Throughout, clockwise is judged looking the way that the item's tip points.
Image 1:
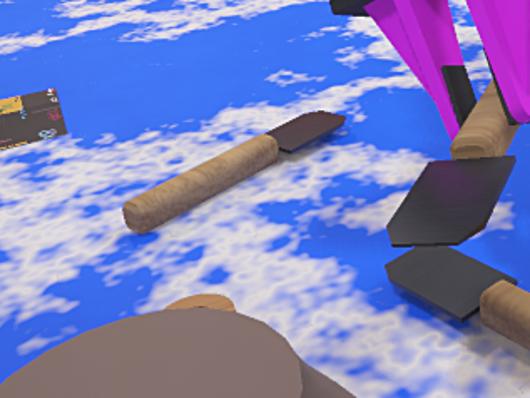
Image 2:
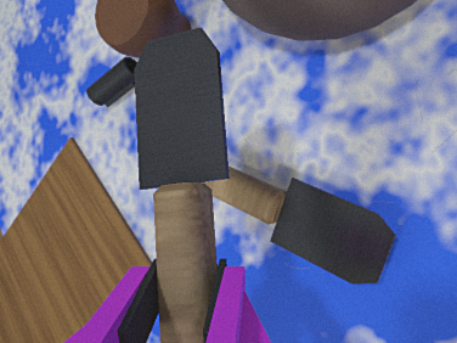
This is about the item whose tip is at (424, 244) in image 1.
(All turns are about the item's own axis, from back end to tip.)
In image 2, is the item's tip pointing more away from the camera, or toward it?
away
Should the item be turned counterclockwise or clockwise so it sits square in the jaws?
clockwise
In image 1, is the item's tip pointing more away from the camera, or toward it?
toward
